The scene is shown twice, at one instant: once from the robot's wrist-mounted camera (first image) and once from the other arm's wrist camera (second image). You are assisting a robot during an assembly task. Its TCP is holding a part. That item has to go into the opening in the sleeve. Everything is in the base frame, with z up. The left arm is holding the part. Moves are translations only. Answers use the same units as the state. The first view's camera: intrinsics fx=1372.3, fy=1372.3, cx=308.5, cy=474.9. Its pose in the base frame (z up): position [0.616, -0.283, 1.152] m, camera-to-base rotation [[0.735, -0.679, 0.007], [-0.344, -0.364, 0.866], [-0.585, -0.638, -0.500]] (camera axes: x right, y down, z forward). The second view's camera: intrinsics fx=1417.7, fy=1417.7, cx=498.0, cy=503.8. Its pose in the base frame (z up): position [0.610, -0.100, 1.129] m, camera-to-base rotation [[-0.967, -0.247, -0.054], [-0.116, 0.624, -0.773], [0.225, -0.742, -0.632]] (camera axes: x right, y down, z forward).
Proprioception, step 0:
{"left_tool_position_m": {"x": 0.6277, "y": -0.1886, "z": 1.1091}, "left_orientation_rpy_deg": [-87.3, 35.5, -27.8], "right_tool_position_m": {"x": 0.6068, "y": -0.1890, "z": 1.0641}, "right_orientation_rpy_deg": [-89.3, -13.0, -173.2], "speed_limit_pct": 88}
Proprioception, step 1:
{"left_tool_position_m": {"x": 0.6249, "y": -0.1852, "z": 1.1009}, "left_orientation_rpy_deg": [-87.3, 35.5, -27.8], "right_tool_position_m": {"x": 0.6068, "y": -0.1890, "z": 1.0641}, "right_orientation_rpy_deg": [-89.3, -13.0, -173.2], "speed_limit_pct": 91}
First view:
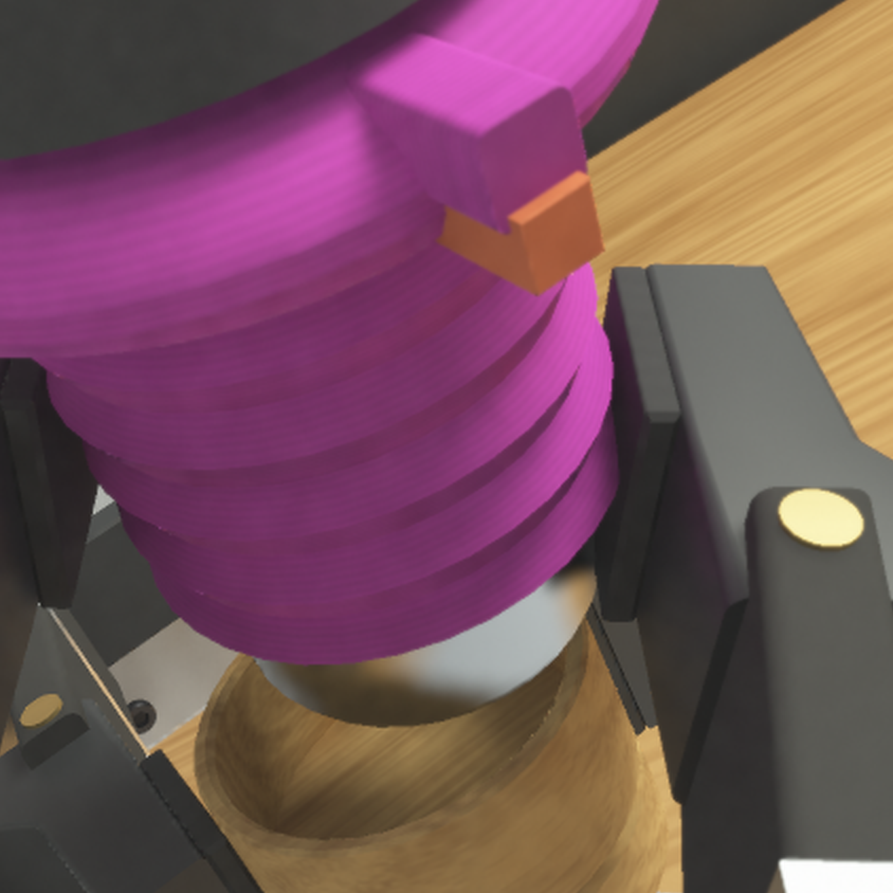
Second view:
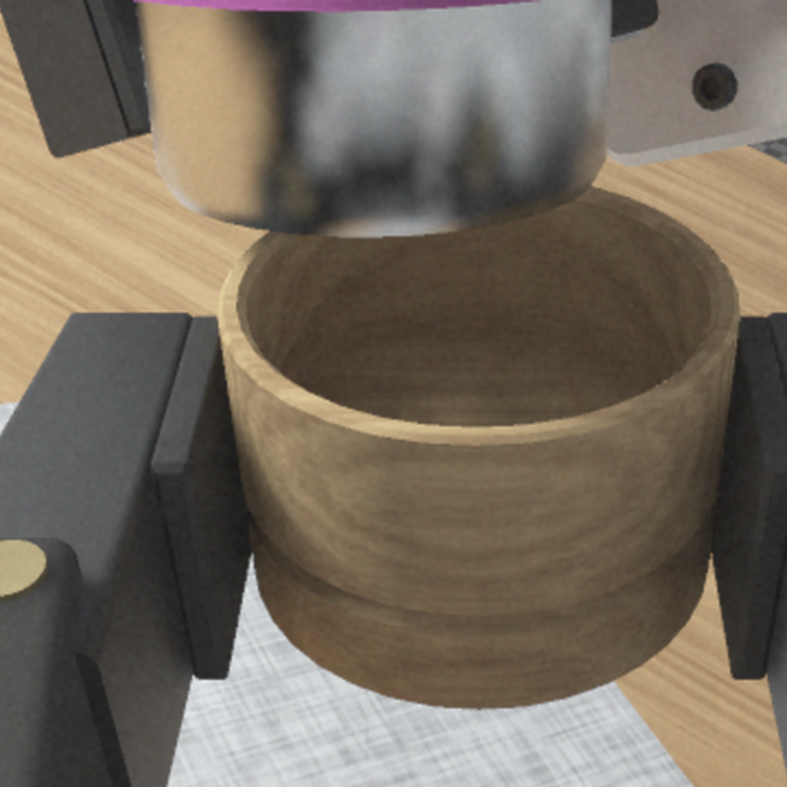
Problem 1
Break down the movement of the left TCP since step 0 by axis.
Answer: {"x": -0.0028, "y": 0.0034, "z": -0.0082}
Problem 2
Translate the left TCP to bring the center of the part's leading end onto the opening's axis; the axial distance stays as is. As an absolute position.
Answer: {"x": 0.6184, "y": -0.1836, "z": 1.1024}
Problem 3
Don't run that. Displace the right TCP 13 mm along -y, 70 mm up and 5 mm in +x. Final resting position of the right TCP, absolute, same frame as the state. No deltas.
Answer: {"x": 0.6118, "y": -0.2020, "z": 1.1341}
